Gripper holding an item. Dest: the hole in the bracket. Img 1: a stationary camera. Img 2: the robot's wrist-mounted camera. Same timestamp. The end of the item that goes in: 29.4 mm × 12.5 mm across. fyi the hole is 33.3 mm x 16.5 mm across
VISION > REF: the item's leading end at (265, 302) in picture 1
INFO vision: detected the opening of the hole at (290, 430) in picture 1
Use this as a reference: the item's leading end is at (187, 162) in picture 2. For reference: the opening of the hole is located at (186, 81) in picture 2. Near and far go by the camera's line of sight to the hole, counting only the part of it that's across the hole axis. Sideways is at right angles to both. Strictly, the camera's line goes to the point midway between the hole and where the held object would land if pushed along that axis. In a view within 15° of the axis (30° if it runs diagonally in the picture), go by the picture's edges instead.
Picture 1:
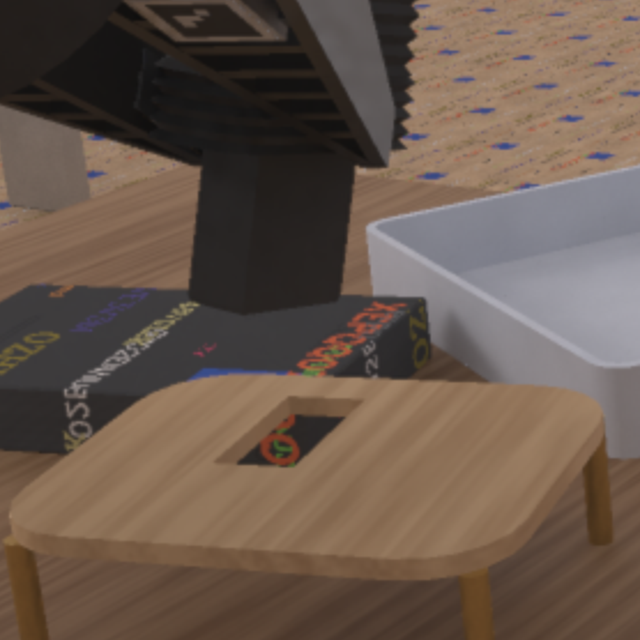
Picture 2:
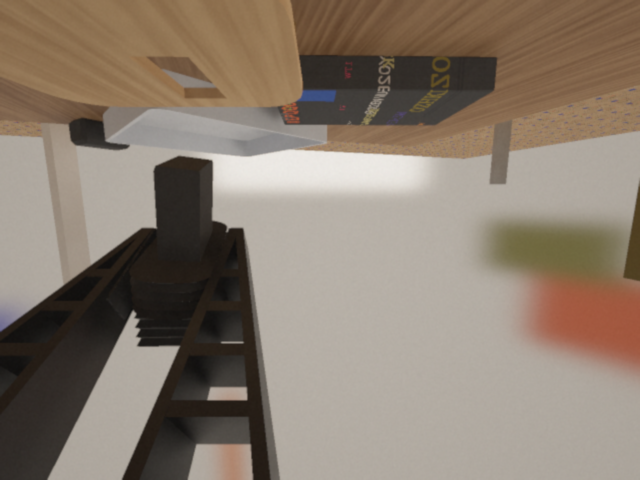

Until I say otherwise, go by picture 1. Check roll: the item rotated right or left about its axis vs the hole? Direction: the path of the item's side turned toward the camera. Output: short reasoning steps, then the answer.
Across its leading end, its midline runs from (239, 295) to (291, 308)
Matched to the hole, that would run from (236, 296) to (295, 307)
So it's rolled about 13° left
=> Left
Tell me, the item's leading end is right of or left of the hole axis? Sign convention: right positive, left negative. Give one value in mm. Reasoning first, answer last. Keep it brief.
Leading end at (265, 302), hole at (290, 430)
Gap along the axis ≈ 26.7 mm
Pushed straight in, it lands at (282, 436)
Its miss has a component of 9.1 px left
Scale that way ≈ 5.38 px/mm
Offset = 9.1 / 5.38 = 1.7 mm
=> -1.7
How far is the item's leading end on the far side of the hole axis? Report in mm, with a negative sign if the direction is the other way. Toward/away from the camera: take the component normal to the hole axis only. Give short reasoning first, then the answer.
Picture 1: leading end at (265, 302), hole at (290, 430)
Picture 2: leading end at (187, 162), hole at (186, 81)
Let g be the gap along the axis, d the offset away from picture 1's camera, and s the offset to the right in picture 1
s ≈ -1.7 mm
In picture 1 it looks 23.9 mm out along the axis: 0.93 g + 0.36 d = 23.9
In picture 2 it looks -1.1 mm across the axis (right is positive): 0.78 d - 0.63 s = -1.1
Solving: g = 26.8 mm, d = -2.8 mm
=> -2.8
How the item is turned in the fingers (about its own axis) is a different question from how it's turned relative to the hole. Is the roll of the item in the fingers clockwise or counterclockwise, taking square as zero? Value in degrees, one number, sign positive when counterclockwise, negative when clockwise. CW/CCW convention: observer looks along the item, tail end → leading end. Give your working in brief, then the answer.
Across its leading end, its midline runs from (239, 295) to (291, 308)
Square in the fingers, that would run from (236, 296) to (294, 307)
So it's rolled about 12° clockwise
=> -12
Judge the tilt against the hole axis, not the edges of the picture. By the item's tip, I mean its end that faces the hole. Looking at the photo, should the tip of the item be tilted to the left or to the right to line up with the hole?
To the right.
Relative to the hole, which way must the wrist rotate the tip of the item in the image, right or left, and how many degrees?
Right, 13 degrees
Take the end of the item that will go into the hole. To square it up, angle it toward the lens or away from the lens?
Away from the lens
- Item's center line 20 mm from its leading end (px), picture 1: (277, 194)
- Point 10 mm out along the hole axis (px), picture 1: (284, 380)
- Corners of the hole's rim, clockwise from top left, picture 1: (211, 463), (288, 396), (365, 399), (293, 467)
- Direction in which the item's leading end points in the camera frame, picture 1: [-0.13, 0.98, 0.15]
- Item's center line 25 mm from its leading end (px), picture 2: (188, 231)
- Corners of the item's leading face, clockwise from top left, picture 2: (154, 165), (178, 155), (212, 159), (199, 170)
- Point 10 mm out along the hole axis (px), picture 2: (188, 112)
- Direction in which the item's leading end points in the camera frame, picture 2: [0.15, -0.92, -0.35]
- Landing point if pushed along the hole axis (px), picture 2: (182, 77)
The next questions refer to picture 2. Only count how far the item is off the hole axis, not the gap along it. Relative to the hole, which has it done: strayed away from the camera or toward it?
toward
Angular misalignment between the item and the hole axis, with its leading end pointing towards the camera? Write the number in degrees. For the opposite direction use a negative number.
15
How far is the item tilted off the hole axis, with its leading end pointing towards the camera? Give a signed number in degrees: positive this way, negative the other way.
15
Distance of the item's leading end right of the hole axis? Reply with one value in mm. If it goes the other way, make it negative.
-1.1
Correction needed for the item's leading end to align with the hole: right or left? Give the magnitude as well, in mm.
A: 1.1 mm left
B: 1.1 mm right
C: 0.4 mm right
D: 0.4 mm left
B
